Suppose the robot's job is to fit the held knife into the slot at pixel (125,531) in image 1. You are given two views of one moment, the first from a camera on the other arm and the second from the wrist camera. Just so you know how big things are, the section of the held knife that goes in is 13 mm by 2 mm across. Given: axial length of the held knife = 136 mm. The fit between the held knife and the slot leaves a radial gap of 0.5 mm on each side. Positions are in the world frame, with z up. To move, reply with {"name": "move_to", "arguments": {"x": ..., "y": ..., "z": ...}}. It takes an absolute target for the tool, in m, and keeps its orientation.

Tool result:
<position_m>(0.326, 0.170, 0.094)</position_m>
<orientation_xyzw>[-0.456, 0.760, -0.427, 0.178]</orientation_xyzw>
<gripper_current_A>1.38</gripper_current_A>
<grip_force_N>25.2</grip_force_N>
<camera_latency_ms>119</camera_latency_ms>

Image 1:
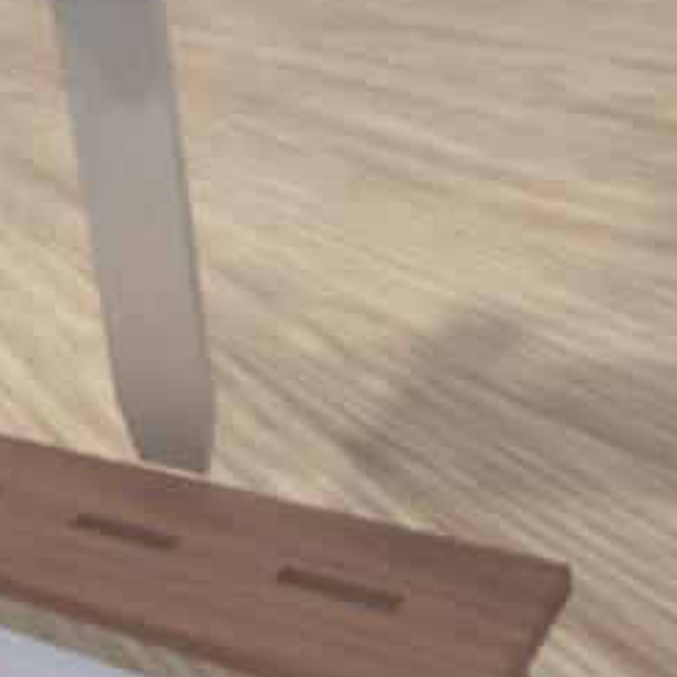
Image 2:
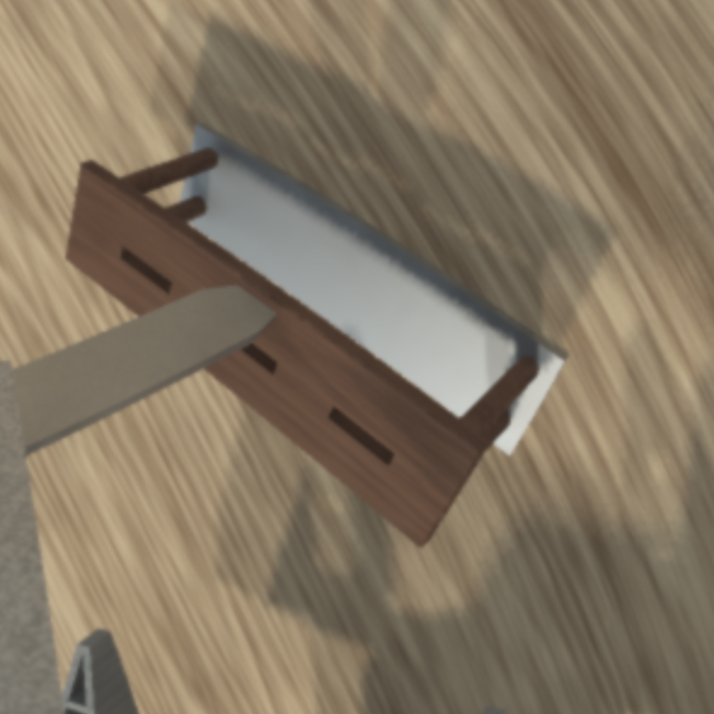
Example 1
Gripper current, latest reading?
1.38 A
